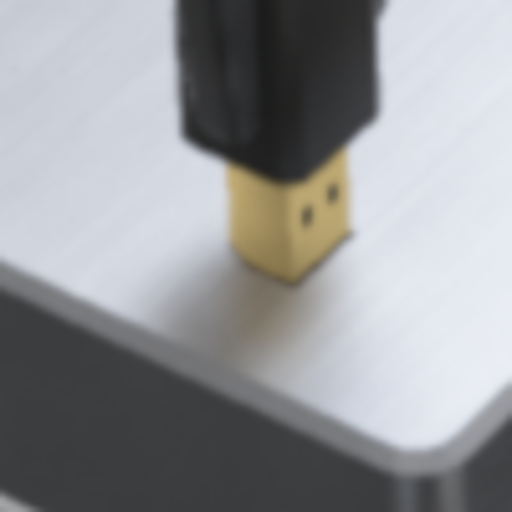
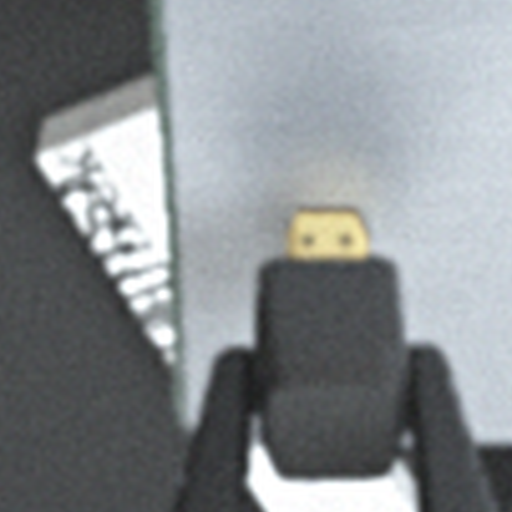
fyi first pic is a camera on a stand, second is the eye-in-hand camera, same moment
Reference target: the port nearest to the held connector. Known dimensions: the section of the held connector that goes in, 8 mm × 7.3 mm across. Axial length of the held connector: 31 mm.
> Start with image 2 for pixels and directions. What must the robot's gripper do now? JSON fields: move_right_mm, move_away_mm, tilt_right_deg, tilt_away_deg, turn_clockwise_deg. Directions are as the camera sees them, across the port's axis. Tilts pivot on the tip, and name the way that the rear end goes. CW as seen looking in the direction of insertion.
{"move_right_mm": 0.2, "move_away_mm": 0.1, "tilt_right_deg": 0, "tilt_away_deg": 0, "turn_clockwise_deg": 0}
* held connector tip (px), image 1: x=286, y=242
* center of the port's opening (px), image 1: x=288, y=242
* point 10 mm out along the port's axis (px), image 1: x=282, y=147
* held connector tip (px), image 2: x=326, y=243
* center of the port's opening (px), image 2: x=328, y=242
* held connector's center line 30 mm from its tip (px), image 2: x=331, y=429
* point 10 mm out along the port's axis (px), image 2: x=329, y=297
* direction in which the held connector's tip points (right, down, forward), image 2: [-0.01, -0.43, 0.90]
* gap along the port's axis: 0 mm
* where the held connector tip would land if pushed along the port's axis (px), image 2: x=326, y=242
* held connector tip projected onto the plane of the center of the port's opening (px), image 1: x=286, y=243
